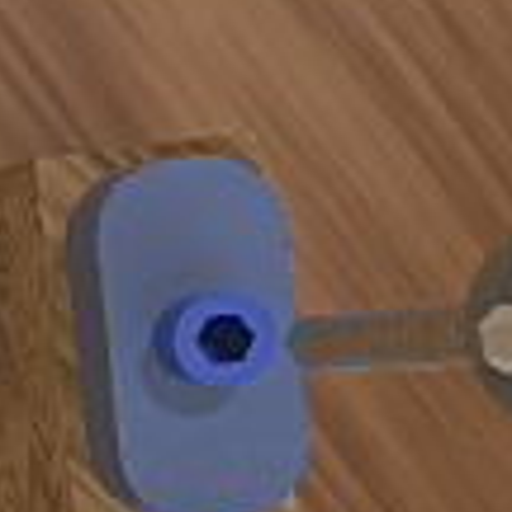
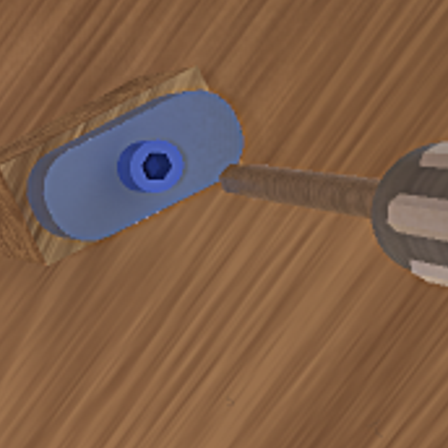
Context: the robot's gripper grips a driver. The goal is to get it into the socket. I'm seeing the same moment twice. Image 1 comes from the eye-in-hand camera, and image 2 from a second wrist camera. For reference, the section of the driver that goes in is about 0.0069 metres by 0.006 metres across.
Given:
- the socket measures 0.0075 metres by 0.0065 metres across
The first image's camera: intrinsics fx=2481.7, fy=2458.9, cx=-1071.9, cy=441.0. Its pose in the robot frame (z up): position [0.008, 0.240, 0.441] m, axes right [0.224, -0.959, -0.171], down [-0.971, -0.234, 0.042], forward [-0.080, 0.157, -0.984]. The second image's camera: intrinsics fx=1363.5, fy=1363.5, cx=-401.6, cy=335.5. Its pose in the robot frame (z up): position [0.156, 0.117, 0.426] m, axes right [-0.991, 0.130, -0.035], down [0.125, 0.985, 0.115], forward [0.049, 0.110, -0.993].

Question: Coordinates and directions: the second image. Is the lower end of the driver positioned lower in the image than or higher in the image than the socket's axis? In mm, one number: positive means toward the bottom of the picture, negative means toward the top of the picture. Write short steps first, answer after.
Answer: Tip at (233, 178), socket at (156, 166)
Gap along the axis ≈ 40.7 mm
Pushed straight in, it lands at (162, 178)
Its miss has a component of 12.3 px toward the bottom of the picture
Scale that way ≈ 4.15 px/mm
Offset = 12.3 / 4.15 = 3.0 mm
Answer: 3.0
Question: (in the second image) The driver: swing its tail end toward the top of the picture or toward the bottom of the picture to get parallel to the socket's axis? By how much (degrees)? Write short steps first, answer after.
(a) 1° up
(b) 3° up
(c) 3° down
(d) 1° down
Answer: Tip at (233, 178)
50 mm back along its center line: (352, 195)
If it were straight, that would be at (354, 178)
The difference has a component of 17.3 px toward the bottom of the picture
At about 5.69 px/mm, that's 17.3 / 5.69 = 3.0 mm
Its tail end leans asin(3.0 / 50) = 3° that way, so its tip points toward the top of the picture
Answer: b
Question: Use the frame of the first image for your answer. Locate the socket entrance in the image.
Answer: (225, 339)
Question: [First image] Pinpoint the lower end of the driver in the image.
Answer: (314, 342)
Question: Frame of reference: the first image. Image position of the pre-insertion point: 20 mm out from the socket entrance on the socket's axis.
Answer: (280, 339)
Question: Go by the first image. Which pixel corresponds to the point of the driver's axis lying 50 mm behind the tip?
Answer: (478, 331)
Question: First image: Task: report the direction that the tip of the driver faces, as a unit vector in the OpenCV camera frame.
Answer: [0.23, -0.02, 0.97]
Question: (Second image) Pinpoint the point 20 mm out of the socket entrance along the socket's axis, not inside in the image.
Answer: (189, 165)
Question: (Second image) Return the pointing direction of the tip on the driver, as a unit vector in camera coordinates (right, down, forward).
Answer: [0.04, -0.18, 0.98]
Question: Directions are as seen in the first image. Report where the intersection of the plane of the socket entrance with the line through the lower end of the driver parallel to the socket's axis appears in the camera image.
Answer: (198, 341)
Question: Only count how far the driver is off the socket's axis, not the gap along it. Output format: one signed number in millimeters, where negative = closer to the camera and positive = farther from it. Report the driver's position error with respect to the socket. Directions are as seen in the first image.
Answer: -3.3
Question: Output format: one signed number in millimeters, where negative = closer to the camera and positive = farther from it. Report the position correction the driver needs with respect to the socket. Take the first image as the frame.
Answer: 3.3
